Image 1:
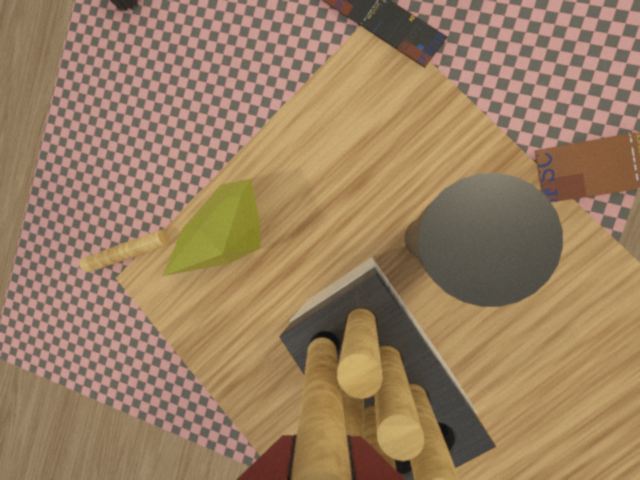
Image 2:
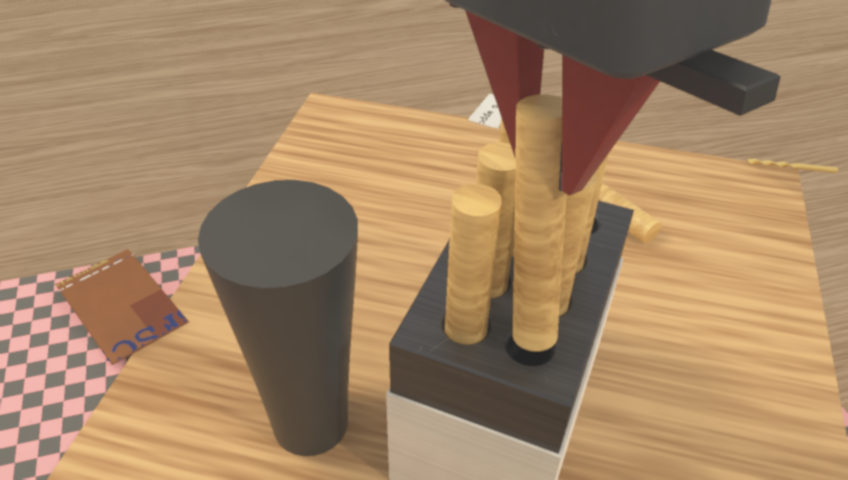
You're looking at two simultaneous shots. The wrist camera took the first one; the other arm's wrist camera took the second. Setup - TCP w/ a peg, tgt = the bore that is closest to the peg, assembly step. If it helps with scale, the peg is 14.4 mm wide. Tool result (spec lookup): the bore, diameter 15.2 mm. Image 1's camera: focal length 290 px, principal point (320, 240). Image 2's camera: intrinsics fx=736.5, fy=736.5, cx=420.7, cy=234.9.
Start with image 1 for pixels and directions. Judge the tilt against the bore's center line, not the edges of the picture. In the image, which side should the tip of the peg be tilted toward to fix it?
Right
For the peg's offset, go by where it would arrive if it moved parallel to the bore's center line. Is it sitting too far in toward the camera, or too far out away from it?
Too far out away from it
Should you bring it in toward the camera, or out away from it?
In toward the camera
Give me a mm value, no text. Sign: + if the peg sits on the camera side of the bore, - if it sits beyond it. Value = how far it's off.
-0.9
